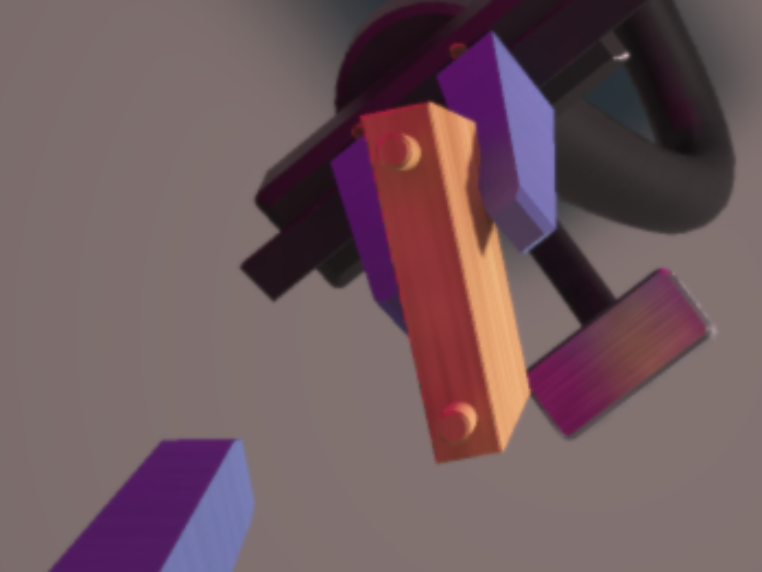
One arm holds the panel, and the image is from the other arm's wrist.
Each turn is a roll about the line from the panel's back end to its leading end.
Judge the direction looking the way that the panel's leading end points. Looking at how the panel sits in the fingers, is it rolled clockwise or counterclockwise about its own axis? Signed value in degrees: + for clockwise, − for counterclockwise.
-27
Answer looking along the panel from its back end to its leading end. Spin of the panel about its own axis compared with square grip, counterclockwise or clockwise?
counterclockwise
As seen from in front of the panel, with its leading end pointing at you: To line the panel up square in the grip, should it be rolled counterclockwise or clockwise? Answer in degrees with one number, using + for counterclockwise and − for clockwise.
27
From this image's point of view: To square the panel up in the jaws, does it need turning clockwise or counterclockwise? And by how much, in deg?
counterclockwise, 27°
